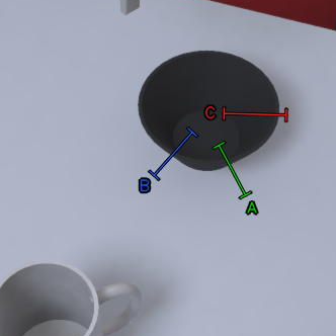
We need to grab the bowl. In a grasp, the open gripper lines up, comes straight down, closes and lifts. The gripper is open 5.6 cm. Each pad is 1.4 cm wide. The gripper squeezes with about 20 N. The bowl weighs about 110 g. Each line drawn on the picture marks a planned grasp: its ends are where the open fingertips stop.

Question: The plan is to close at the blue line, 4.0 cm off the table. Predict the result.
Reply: It swings in the fingers, since they grip too far from its center of mass.
